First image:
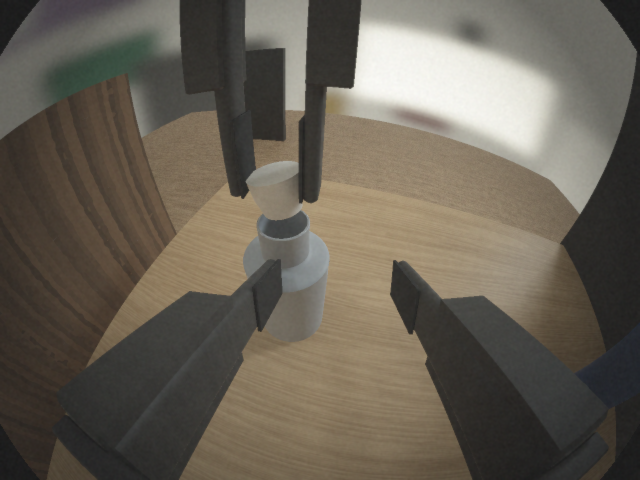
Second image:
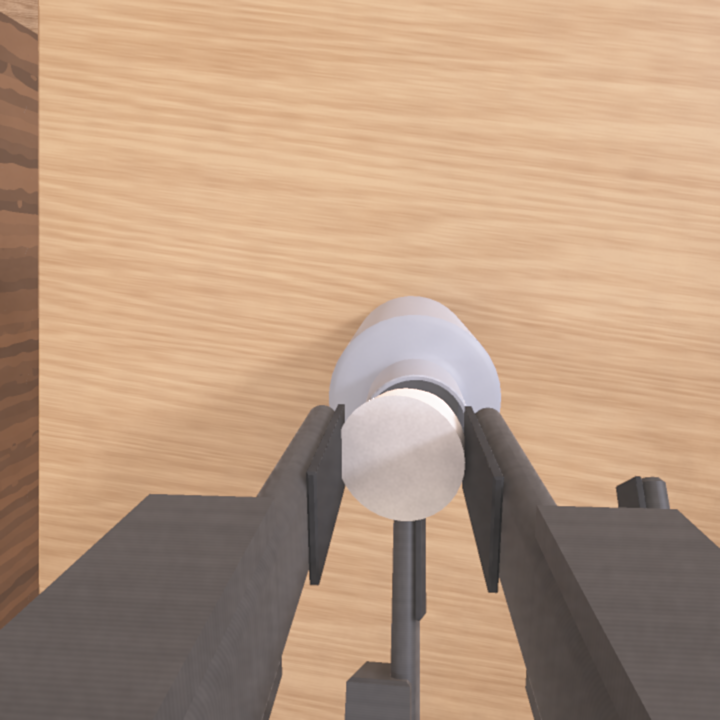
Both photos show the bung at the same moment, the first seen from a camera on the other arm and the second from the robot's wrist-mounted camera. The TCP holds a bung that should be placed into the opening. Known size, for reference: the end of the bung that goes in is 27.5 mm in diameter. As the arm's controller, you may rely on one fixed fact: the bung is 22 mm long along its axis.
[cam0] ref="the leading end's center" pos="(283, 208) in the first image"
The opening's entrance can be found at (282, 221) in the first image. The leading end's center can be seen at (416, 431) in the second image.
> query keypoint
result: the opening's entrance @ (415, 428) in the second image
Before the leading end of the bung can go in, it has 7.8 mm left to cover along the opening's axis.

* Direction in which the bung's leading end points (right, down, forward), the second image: [0.27, -0.15, 0.95]
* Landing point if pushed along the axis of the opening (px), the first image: (283, 219)
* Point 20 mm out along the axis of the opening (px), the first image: (280, 191)
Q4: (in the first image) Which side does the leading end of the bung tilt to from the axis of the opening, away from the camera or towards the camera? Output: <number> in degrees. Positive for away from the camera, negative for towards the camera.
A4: -5
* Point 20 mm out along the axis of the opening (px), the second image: (417, 455)
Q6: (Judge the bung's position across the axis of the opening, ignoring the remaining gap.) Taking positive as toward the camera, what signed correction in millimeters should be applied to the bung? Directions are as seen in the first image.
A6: +2 mm
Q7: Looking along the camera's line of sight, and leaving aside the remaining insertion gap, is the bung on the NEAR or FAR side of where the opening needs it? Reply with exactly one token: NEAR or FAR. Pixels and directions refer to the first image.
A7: FAR
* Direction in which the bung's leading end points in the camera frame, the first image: [0.15, 0.75, 0.65]
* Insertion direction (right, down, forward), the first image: [-0.05, 0.71, 0.70]
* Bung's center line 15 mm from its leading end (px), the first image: (276, 184)
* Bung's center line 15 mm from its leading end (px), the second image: (404, 448)
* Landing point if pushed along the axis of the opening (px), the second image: (415, 421)
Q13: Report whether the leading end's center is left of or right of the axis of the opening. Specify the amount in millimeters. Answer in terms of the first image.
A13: 1 mm right
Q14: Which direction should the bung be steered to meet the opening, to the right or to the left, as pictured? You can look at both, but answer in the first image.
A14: It should be steered to the left.
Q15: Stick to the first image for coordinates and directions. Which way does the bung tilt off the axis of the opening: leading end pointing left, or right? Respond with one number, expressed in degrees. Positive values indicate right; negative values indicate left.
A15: 10
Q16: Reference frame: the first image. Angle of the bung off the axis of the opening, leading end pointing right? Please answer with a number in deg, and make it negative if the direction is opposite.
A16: 10
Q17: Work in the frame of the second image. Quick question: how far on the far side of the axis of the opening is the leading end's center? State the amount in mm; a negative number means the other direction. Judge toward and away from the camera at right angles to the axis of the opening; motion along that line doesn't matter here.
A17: -2
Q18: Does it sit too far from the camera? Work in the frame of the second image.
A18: No.
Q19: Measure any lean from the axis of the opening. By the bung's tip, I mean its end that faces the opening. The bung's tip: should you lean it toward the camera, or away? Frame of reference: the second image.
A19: toward
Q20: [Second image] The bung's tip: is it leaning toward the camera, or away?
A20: away
